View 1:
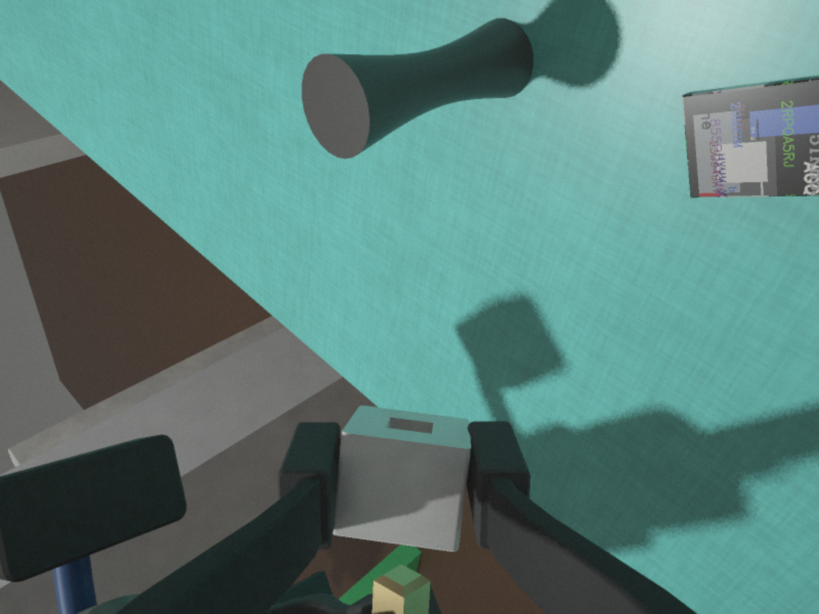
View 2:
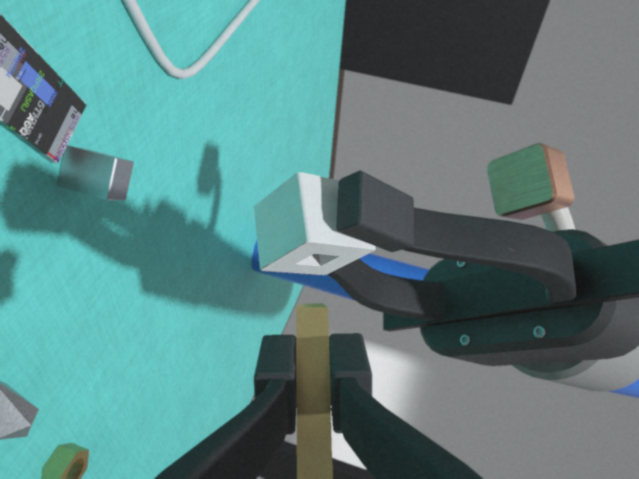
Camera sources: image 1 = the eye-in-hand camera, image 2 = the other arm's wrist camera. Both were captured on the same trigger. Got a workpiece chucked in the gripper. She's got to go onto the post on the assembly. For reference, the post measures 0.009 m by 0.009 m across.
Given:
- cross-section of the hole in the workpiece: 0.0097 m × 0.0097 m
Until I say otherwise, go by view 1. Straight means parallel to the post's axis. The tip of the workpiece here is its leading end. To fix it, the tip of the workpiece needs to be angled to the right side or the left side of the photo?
It needs to be angled to the right side.
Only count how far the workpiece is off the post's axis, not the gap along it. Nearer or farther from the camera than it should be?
nearer
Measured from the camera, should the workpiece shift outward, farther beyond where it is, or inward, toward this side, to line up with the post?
Outward
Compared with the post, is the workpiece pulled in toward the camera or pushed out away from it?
Pulled in
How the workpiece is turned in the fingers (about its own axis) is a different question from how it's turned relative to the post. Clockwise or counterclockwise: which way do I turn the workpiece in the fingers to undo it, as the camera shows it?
counterclockwise
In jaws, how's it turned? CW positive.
+5°
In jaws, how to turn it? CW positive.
-5°
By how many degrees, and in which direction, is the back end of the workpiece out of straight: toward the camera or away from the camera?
6°, away from the camera
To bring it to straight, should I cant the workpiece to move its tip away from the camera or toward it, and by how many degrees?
Tip away from the camera, 6°
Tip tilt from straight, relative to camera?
6° toward the camera.
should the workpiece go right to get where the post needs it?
yes
